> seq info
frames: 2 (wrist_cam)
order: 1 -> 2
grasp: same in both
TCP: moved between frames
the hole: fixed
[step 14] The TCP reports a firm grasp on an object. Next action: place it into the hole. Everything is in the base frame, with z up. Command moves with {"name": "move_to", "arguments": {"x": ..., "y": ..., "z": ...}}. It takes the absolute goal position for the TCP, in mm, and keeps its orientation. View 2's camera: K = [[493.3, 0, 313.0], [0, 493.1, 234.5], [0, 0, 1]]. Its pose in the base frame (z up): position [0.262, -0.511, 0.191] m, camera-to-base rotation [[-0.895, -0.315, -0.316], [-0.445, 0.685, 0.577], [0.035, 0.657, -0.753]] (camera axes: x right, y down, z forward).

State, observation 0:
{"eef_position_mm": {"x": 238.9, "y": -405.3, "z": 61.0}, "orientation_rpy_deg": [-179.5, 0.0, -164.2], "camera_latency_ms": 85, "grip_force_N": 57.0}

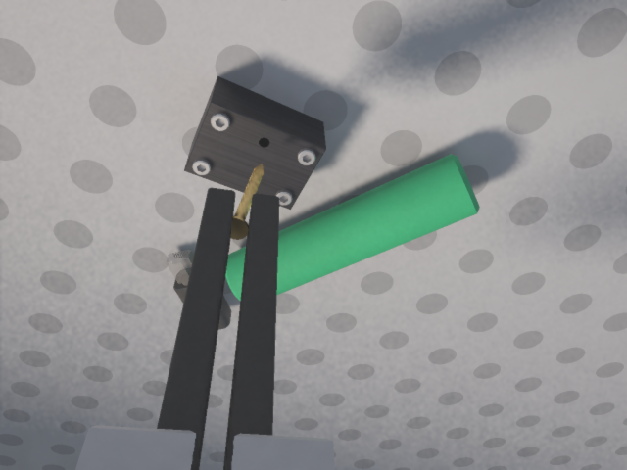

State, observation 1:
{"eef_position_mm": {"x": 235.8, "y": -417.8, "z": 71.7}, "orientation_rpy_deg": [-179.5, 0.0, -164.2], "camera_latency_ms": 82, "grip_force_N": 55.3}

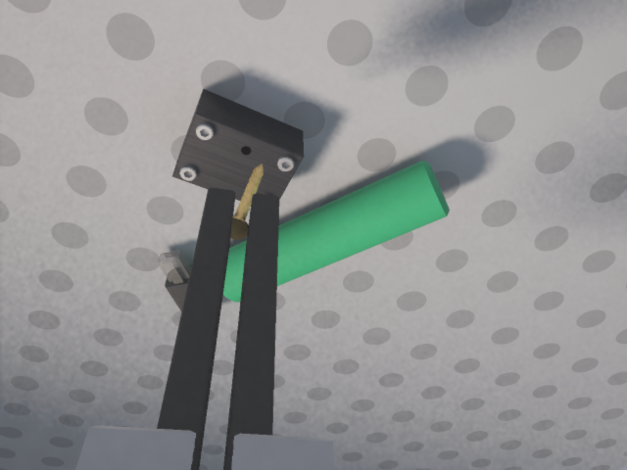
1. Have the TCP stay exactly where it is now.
{"name": "move_to", "arguments": {"x": 235.8, "y": -417.8, "z": 71.7}}
